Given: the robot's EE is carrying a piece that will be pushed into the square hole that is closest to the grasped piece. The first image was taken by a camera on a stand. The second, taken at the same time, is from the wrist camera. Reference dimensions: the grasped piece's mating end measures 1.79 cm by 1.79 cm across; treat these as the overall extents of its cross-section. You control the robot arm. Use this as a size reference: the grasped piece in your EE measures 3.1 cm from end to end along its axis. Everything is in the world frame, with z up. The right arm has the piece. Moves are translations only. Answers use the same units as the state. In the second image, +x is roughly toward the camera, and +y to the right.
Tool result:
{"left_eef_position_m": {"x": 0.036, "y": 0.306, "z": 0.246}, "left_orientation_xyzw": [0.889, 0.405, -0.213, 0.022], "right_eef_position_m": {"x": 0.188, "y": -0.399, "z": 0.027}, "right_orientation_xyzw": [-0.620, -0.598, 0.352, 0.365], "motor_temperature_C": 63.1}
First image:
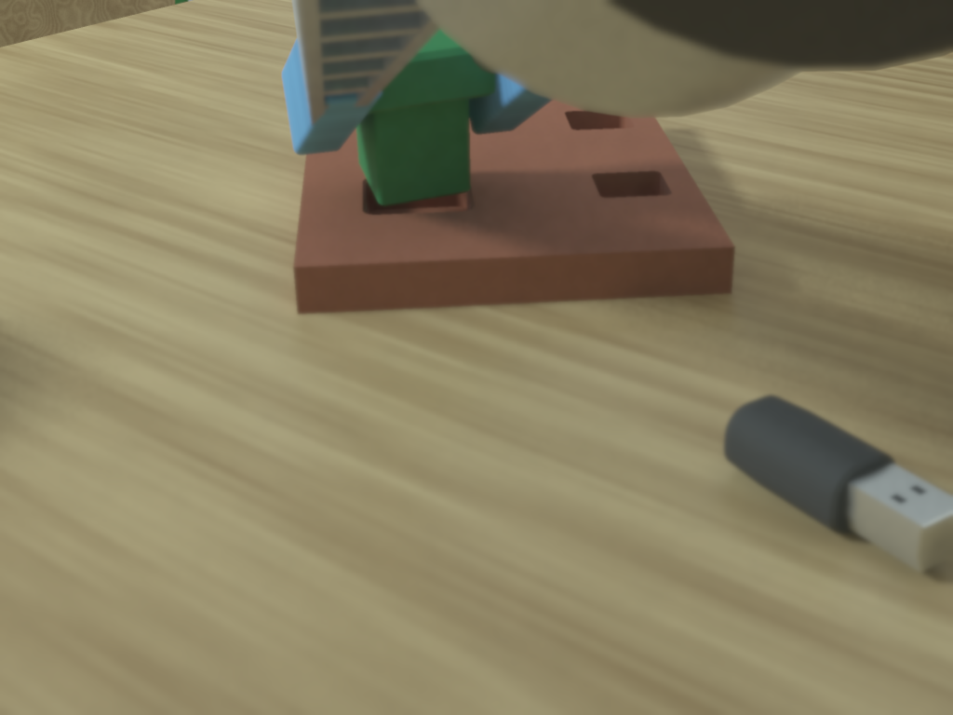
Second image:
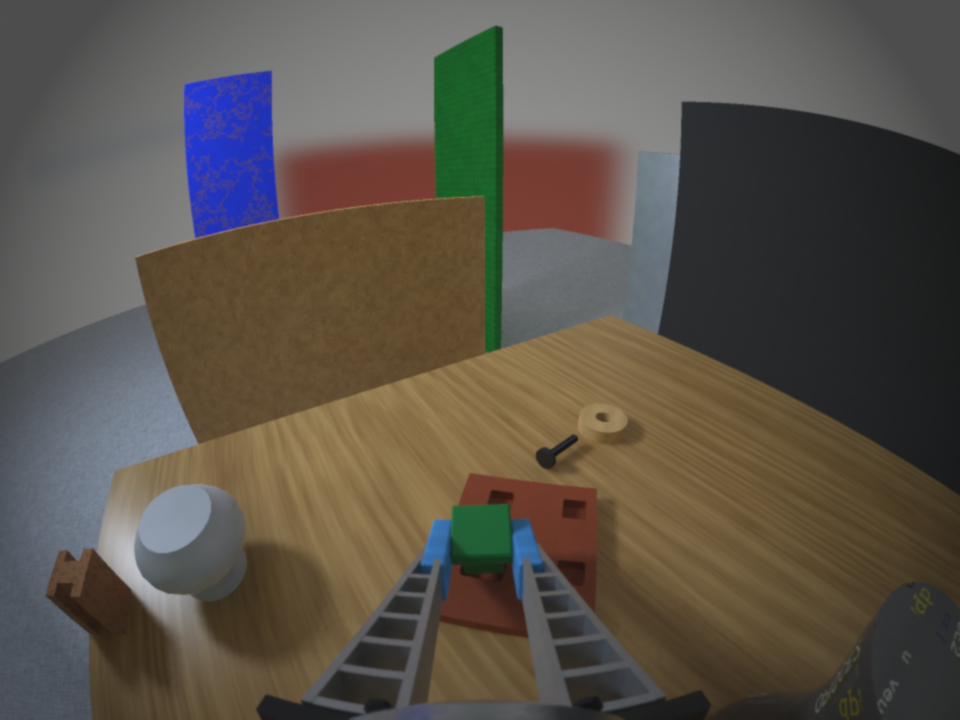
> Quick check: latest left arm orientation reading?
[0.889, 0.405, -0.213, 0.022]
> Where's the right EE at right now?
{"x": 0.188, "y": -0.399, "z": 0.027}
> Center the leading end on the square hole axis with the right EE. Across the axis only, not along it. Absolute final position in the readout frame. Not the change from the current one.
{"x": 0.189, "y": -0.399, "z": 0.027}
